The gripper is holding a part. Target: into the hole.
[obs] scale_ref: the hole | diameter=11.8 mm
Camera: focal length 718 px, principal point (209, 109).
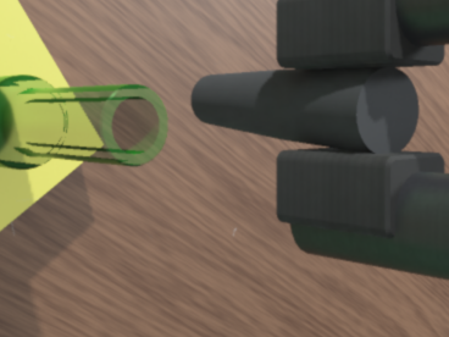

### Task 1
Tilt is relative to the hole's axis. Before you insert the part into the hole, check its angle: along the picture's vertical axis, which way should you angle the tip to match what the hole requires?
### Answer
Down
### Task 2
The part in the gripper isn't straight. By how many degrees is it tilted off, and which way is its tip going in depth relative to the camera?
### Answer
7°, tip away from the camera
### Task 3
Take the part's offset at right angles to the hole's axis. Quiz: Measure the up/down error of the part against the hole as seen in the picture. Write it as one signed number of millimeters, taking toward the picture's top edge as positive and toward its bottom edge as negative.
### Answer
+5 mm
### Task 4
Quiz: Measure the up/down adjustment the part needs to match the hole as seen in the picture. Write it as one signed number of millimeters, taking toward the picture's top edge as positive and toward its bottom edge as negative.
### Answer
-5 mm
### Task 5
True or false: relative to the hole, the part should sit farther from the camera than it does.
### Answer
False
